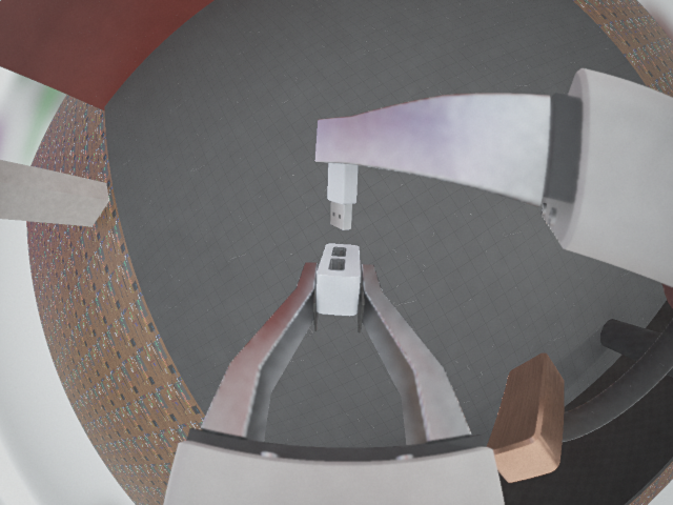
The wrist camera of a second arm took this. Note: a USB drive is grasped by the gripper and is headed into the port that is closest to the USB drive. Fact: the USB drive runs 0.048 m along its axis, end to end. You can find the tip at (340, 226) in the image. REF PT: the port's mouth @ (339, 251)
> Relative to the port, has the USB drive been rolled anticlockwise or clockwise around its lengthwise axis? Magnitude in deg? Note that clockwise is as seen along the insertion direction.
anticlockwise, 34°
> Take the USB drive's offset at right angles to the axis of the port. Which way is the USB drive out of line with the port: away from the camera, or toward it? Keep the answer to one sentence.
It is out of line toward the camera.
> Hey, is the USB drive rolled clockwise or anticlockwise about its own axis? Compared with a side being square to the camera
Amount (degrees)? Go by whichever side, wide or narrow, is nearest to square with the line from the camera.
anticlockwise, 31°
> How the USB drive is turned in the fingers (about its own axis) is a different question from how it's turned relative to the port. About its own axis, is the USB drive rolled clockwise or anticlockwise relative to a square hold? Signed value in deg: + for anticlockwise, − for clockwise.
-21
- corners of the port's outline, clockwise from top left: (334, 247), (345, 248), (344, 256), (332, 255)
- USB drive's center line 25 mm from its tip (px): (342, 173)
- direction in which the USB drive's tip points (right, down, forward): [-0.04, 0.93, 0.36]
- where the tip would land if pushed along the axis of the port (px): (338, 253)
